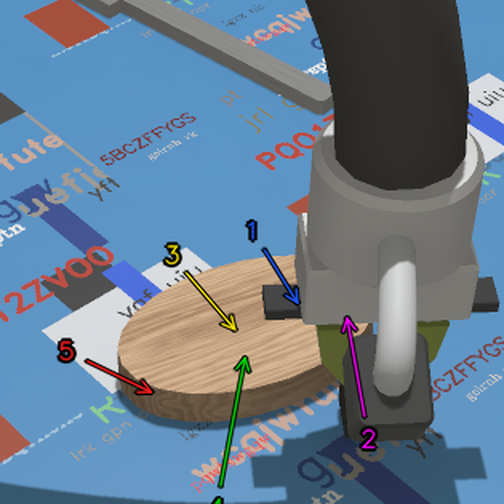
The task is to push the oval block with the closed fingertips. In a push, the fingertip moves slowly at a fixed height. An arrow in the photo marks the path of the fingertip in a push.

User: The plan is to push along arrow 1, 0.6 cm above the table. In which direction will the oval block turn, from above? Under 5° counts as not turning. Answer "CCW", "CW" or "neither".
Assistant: CW
